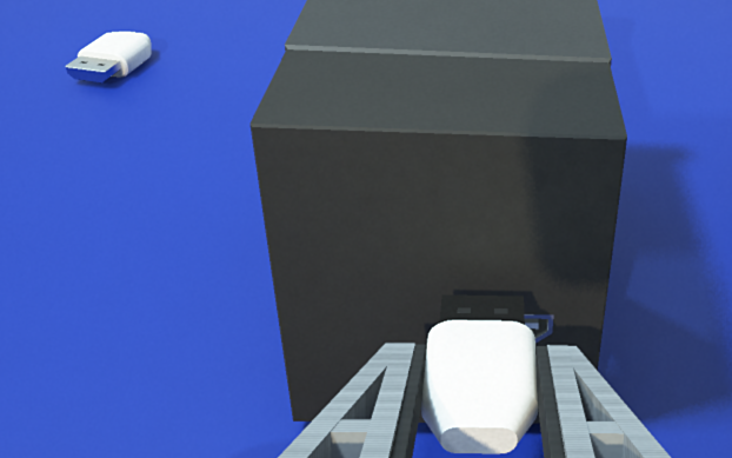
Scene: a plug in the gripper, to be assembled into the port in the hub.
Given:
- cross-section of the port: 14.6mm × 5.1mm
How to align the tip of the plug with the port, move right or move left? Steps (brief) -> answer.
Tip at (482, 304), port at (508, 328)
Gap along the axis ≈ 6.1 mm
Pushed straight in, it lands at (483, 282)
Its miss has a component of 25.5 px left
Scale that way ≈ 5.49 px/mm
Offset = 25.5 / 5.49 = 4.6 mm
So: right
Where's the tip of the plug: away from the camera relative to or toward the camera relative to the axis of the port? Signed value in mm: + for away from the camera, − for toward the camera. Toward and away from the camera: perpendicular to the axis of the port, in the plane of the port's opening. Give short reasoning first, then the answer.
Tip at (482, 304), port at (508, 328)
Gap along the axis ≈ 6.1 mm
Pushed straight in, it lands at (483, 282)
Its miss has a component of 45.9 px toward the camera
Scale that way ≈ 4.22 px/mm
Offset = 45.9 / 4.22 = 10.9 mm
So: -10.9
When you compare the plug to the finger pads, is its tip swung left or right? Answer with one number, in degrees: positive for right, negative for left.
0
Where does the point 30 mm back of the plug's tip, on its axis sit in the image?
(479, 437)
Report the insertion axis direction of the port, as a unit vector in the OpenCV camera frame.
[-0.05, -0.57, 0.82]
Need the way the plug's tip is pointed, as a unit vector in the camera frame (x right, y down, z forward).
[-0.05, -0.57, 0.82]
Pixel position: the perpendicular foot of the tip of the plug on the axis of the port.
(508, 351)
